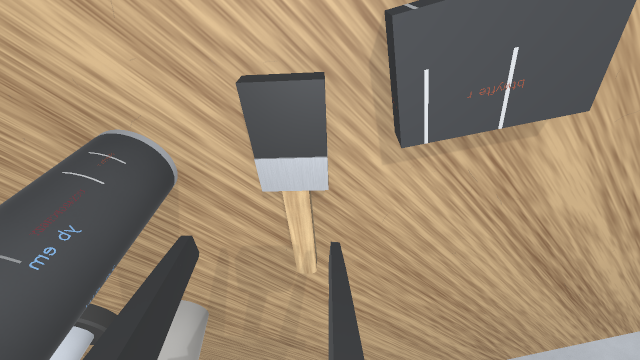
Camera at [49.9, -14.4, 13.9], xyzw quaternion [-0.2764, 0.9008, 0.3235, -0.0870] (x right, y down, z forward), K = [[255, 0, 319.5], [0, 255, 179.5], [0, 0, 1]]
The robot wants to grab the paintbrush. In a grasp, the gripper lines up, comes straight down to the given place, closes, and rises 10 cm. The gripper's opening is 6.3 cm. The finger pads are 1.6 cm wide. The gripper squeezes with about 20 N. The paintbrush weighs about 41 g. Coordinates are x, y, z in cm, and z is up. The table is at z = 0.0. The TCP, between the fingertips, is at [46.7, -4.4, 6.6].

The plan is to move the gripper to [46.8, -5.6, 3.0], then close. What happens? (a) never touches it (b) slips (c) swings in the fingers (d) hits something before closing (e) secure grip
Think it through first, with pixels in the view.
Open fingertips: [226, 178] and [339, 183]
Their height above the table: 3.0 cm
Way in: clear.
Between the pads: nothing. They close 1.7 cm short of it.
Answer: a

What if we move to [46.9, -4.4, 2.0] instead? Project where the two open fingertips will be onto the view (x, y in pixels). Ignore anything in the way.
[224, 179] and [327, 184]

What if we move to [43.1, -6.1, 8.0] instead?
[276, 279] and [418, 285]
